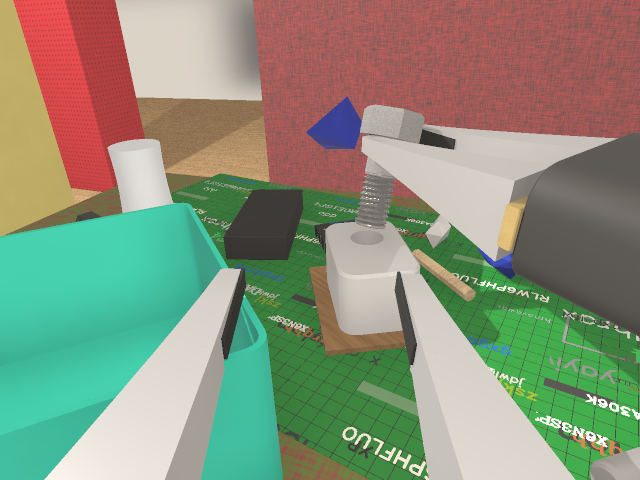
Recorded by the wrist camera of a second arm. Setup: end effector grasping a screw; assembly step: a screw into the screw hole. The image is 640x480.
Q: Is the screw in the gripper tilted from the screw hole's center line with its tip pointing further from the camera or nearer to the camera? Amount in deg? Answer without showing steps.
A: nearer, 15°

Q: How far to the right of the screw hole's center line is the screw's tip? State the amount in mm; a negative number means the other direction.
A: 1.7

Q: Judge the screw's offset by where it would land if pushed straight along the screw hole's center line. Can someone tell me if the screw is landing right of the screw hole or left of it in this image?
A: It's landing right of it.

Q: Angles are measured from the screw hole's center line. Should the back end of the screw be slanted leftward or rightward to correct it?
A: It should be slanted leftward.

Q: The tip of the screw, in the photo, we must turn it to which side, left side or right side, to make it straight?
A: right
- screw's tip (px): (370, 225)
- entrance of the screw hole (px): (367, 237)
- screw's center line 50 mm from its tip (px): (387, 142)
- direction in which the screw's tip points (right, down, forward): [-0.18, 0.96, 0.22]
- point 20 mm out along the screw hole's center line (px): (367, 207)
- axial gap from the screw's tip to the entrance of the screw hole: 8.8 mm
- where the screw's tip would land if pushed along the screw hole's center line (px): (369, 238)
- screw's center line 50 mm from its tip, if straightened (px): (371, 144)
